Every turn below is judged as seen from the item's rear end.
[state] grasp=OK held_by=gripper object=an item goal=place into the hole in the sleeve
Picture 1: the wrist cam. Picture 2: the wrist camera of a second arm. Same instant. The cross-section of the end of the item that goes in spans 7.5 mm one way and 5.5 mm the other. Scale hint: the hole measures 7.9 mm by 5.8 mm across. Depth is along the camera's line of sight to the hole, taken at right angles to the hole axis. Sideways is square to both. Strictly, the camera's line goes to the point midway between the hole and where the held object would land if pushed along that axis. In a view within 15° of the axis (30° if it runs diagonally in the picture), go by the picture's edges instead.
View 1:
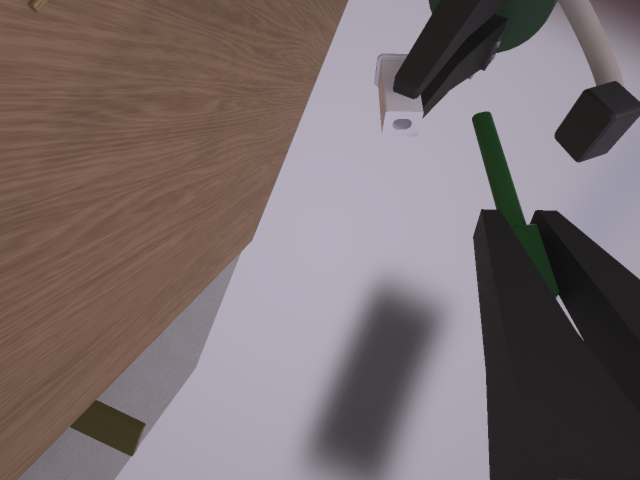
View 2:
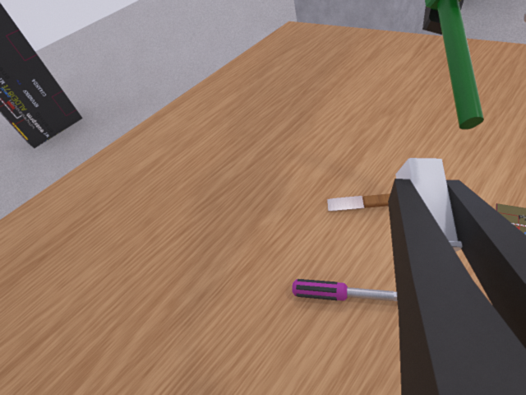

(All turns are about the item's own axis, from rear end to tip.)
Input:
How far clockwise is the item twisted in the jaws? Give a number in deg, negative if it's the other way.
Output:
-17.2
